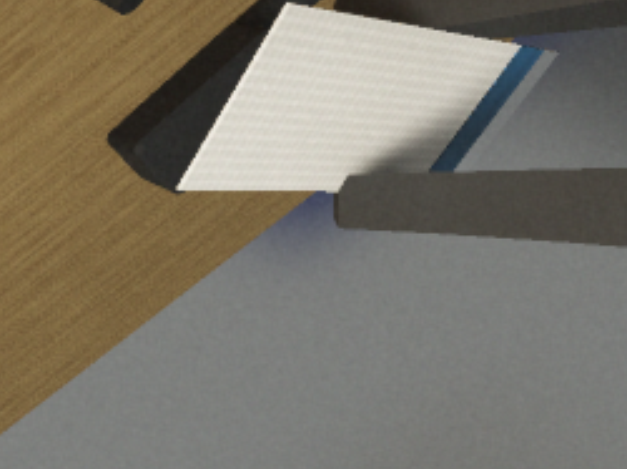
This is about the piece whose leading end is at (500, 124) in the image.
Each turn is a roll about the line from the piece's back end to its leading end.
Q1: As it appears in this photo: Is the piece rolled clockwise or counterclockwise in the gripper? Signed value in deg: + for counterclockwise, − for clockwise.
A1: -31

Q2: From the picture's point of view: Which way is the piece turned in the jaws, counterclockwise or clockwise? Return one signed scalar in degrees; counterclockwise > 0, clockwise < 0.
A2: -31

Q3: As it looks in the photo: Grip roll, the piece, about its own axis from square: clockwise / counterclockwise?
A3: Clockwise

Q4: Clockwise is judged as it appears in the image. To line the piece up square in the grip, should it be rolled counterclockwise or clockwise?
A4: Counterclockwise
